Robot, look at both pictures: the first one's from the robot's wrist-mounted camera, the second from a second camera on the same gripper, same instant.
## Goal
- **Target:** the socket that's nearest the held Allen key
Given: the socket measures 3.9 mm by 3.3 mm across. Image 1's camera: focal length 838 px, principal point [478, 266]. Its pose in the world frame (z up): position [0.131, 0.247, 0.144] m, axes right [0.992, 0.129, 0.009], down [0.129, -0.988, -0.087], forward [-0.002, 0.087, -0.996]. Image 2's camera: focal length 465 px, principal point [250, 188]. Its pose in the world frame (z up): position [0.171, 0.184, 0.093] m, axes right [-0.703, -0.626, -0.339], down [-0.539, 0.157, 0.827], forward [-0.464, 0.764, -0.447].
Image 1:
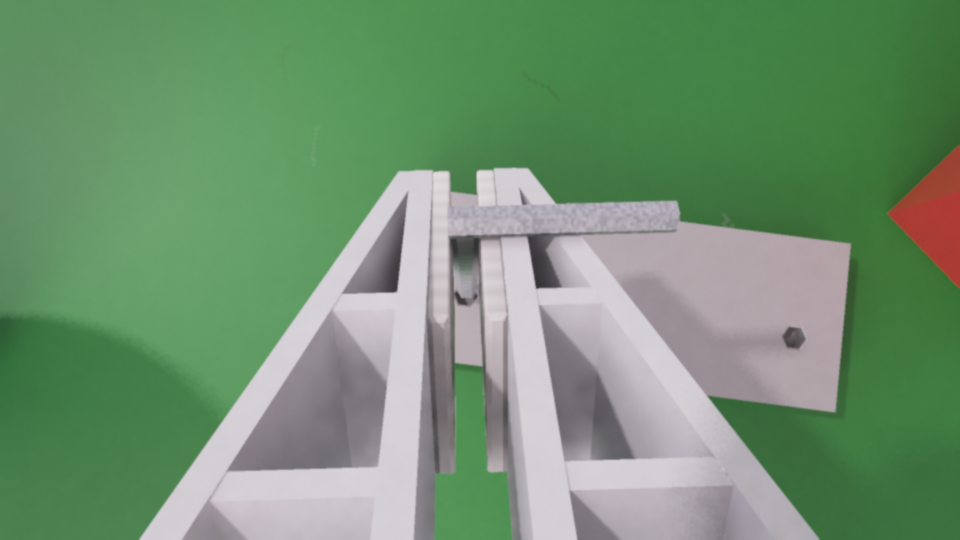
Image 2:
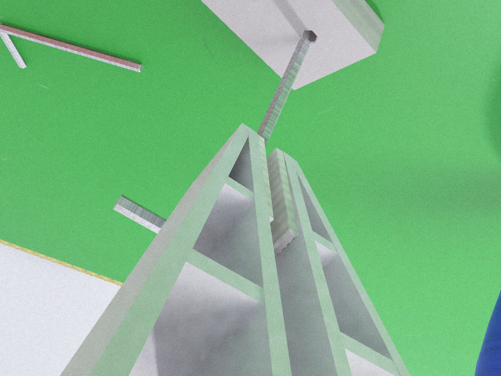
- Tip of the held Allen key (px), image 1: [466, 289]
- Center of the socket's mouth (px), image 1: [466, 294]
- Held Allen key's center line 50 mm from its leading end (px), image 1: [465, 233]
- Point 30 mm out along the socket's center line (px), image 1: [464, 282]
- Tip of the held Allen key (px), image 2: [305, 42]
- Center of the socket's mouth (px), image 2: [309, 36]
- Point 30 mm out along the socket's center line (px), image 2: [268, 135]
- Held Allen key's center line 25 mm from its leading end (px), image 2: [268, 124]
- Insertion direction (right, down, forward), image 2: [0.34, -0.83, 0.45]
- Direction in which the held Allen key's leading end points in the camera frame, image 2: [0.37, -0.84, 0.40]
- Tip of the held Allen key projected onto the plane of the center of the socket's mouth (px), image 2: [306, 38]
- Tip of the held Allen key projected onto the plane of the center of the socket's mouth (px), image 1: [466, 290]

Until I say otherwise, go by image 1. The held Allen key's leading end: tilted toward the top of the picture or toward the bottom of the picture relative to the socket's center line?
Down

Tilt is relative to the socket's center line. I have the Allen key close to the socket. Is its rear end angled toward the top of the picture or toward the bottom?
Top

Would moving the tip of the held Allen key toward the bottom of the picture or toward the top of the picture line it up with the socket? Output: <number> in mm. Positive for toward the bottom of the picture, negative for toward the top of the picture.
+0.7

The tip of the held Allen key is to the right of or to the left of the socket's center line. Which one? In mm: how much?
Right, 0.1 mm

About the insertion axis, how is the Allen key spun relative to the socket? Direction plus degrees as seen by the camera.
CCW 9°

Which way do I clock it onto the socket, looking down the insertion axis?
Clockwise

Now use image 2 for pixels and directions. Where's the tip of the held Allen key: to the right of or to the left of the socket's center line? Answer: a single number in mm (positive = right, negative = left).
-0.4

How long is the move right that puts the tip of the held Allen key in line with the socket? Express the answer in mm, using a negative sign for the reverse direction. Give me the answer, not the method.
+0.4

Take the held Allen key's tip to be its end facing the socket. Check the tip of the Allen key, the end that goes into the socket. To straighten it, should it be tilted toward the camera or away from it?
Away from it
